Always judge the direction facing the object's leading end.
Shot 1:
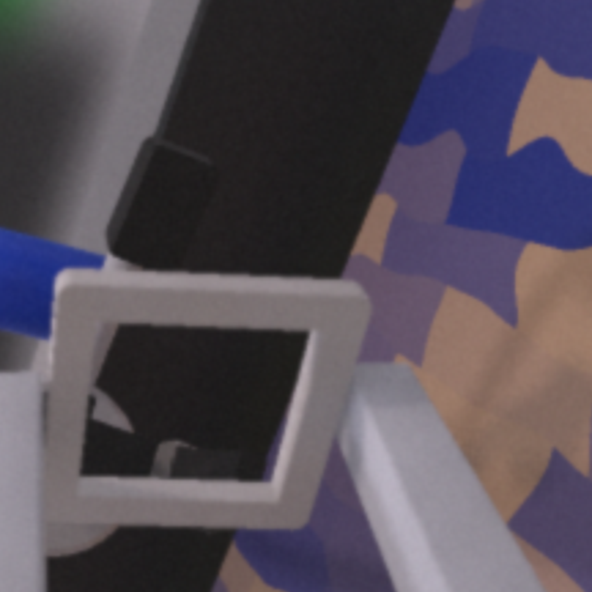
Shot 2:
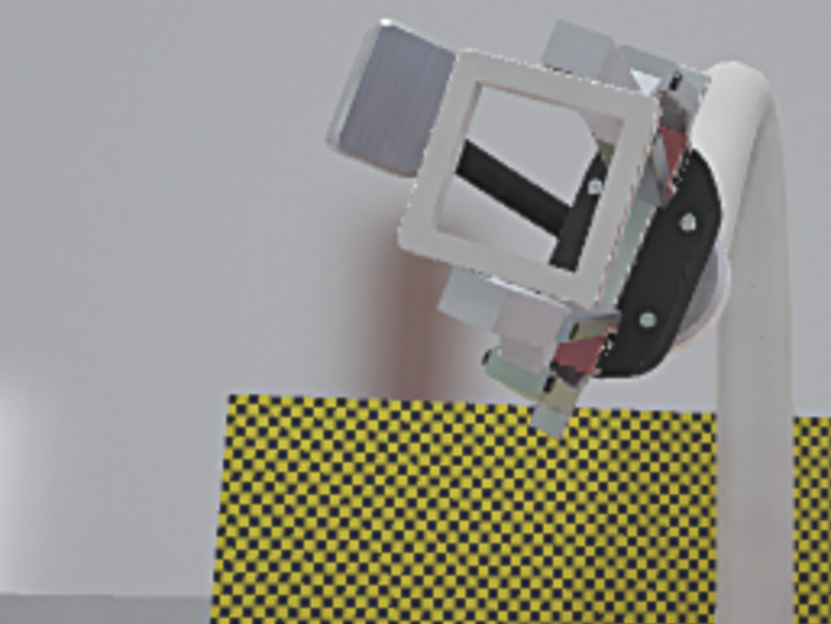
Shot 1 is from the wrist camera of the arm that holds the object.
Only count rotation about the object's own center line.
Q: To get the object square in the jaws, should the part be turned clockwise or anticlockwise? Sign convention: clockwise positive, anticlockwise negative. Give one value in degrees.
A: 5
